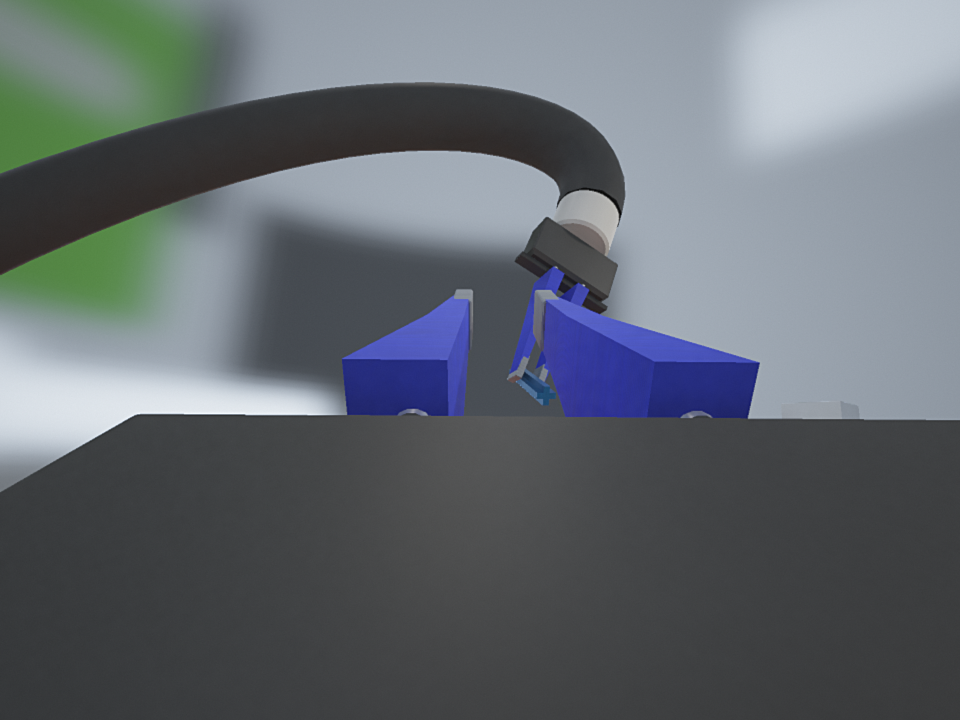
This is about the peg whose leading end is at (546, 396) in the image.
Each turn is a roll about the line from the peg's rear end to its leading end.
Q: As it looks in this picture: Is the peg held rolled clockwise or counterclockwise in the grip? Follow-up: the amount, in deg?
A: 29° counterclockwise
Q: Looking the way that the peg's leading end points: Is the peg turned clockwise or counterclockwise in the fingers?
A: Clockwise
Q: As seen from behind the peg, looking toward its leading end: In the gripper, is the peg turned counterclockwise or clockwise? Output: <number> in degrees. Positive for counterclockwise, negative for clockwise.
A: -29
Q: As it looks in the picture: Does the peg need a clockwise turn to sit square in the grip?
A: Yes
